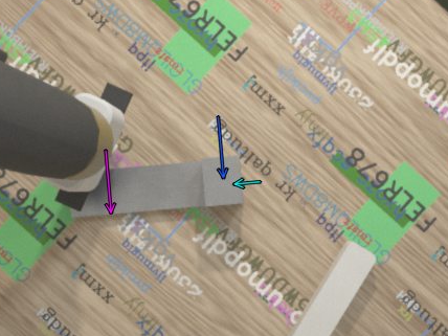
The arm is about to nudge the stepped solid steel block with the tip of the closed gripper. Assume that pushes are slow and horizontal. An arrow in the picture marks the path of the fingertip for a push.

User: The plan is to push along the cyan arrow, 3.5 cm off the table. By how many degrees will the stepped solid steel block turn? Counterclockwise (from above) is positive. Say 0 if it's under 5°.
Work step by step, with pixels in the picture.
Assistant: The push goes from [260, 181] to [234, 184].
In the picture, it goes mostly left.
The center of mass is at [184, 185].
The push's line passes through the center of mass.
Pushing left, through the center of mass, slides it with almost no turn.
Answer: 0
